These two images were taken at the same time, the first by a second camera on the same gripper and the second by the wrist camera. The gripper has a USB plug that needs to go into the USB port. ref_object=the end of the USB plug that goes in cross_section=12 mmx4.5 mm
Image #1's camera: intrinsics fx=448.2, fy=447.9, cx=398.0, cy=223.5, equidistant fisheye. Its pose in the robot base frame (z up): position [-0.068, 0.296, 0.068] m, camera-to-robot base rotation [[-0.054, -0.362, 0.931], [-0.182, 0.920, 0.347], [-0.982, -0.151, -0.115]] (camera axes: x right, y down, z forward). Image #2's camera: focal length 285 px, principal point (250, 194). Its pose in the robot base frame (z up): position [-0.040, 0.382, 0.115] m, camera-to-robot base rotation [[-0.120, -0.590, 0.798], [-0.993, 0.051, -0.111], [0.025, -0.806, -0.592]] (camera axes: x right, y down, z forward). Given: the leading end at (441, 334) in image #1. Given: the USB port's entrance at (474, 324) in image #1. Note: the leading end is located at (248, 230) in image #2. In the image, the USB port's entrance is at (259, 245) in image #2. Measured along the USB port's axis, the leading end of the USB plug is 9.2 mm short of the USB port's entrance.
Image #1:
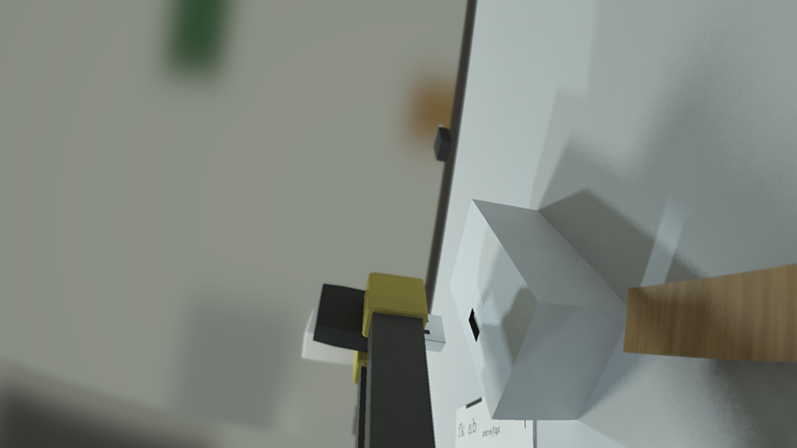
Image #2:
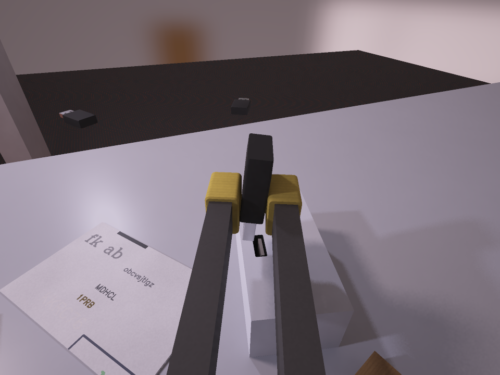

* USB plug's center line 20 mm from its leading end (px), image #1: (377, 322)
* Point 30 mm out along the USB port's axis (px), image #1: (376, 313)
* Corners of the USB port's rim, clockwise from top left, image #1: (472, 306), (480, 329), (476, 343), (468, 320)
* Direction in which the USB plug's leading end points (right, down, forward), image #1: [0.96, 0.22, 0.16]
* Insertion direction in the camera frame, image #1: [0.98, 0.15, 0.12]
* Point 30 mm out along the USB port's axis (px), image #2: (262, 187)
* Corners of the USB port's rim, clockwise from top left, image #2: (251, 235), (262, 234), (267, 256), (255, 257)
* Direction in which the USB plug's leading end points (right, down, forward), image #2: [-0.11, 0.79, 0.60]
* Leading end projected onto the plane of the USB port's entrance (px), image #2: (248, 246)
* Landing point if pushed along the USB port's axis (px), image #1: (470, 337)

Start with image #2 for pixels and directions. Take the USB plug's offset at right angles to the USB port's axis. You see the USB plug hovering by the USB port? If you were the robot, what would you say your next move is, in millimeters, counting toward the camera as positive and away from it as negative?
-1 mm

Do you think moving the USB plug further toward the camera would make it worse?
Yes

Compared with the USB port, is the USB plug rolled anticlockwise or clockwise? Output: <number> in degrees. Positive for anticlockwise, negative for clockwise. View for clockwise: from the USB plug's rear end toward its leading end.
-9

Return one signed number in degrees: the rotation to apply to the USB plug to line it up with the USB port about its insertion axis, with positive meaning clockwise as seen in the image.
-9

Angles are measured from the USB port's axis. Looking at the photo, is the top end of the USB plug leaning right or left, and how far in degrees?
Right, 5°

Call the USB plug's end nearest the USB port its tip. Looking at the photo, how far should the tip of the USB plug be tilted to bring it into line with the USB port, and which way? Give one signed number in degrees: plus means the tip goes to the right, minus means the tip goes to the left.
5°

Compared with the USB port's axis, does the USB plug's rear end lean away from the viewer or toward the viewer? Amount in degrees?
0°

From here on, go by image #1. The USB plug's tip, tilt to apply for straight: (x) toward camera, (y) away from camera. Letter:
x

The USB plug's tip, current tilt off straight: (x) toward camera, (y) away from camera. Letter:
y
